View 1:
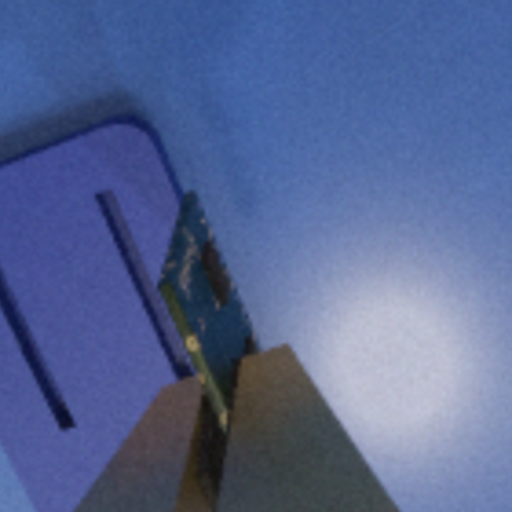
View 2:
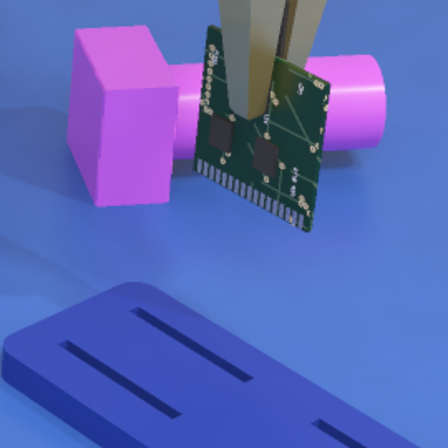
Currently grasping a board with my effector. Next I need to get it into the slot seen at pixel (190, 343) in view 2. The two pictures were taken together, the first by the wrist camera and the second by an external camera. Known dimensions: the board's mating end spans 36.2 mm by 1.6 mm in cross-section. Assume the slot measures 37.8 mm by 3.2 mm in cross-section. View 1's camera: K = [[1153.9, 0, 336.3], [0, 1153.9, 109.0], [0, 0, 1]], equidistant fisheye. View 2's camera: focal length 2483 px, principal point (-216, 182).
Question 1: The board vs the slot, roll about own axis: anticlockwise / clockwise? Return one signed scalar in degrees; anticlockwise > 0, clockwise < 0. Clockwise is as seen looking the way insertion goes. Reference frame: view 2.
0
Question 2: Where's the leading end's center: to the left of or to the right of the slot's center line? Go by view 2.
right
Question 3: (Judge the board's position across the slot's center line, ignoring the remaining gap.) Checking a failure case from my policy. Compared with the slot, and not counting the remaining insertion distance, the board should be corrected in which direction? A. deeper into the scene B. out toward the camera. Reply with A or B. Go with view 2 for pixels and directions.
B
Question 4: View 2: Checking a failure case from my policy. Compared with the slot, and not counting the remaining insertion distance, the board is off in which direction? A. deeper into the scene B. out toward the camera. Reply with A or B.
A
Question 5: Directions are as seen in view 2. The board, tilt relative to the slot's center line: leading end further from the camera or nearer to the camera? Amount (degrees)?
0 deg
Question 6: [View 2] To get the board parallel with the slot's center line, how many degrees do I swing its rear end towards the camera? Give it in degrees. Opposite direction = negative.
0
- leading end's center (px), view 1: (239, 307)
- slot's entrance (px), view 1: (147, 292)
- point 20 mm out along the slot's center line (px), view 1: (133, 336)
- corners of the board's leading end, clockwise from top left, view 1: (184, 193), (195, 189), (291, 413), (281, 417)
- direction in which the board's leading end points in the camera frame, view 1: [-0.05, -0.18, 0.98]
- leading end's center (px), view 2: (251, 200)
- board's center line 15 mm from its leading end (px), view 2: (257, 144)
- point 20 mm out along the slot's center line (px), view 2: (197, 272)
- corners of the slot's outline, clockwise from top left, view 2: (129, 311), (138, 306), (254, 378), (244, 382)
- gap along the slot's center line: 0.0315 m
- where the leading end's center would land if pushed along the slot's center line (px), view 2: (237, 312)
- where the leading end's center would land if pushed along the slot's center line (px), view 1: (244, 241)
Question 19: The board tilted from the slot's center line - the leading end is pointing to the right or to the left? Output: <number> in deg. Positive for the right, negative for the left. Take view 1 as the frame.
0
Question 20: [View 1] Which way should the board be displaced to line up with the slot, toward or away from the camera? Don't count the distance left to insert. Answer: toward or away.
away
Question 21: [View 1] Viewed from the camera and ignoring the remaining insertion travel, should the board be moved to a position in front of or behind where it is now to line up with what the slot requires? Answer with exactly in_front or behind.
behind
